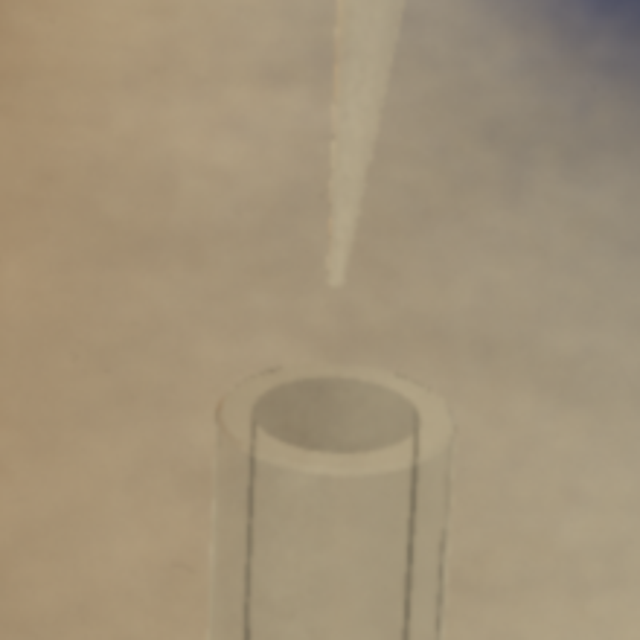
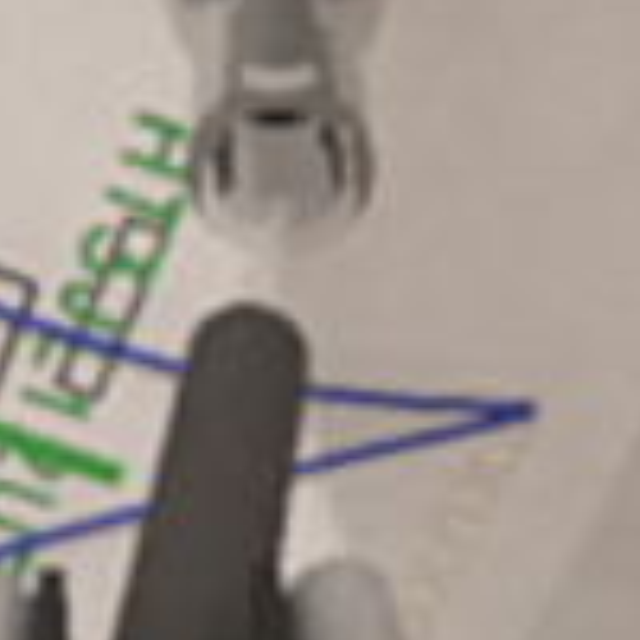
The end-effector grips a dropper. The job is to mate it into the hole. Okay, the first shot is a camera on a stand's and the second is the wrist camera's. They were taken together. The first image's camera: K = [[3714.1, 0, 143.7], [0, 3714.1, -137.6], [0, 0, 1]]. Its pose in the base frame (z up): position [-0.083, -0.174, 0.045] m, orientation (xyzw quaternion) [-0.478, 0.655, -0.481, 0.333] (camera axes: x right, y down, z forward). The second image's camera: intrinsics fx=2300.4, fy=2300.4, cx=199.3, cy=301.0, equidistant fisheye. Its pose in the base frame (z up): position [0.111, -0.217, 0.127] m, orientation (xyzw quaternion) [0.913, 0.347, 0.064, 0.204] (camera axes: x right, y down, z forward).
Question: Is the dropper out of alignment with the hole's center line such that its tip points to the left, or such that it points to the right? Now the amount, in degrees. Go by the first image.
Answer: left, 4 degrees

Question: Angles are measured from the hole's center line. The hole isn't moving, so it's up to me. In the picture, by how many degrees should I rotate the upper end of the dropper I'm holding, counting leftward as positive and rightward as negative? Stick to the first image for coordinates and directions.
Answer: 4°
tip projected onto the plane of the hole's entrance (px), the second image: (278, 158)
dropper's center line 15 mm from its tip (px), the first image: (356, 112)
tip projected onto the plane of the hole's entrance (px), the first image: (329, 421)
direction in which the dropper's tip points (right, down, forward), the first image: [-0.09, 0.93, 0.35]
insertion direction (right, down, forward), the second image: [0.03, -0.42, 0.91]
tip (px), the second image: (279, 204)
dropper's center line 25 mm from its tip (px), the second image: (257, 312)
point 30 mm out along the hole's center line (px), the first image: (351, 71)
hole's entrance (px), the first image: (336, 414)
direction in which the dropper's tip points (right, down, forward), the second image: [0.11, -0.41, 0.90]
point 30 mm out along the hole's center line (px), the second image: (281, 293)

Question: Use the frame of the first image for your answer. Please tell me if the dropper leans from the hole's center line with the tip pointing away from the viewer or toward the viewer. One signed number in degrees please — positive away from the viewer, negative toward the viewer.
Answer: +2
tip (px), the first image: (335, 282)
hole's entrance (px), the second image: (279, 171)

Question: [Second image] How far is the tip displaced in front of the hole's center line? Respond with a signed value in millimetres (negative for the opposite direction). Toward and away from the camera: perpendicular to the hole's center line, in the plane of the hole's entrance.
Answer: +1

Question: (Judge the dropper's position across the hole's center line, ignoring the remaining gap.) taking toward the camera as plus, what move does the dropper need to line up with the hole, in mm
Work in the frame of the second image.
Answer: -1 mm
